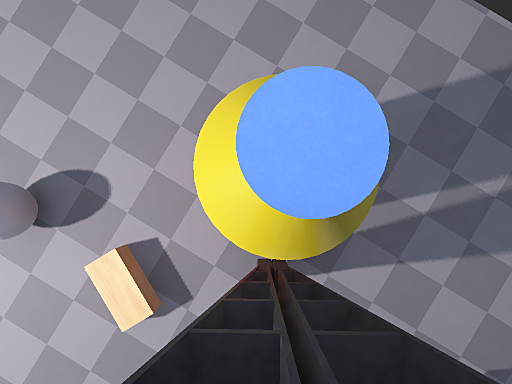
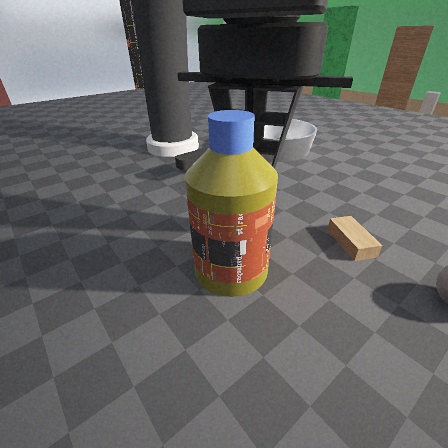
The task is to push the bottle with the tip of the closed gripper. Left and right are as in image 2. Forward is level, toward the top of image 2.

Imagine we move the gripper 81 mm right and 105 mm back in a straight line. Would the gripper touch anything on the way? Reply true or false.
true
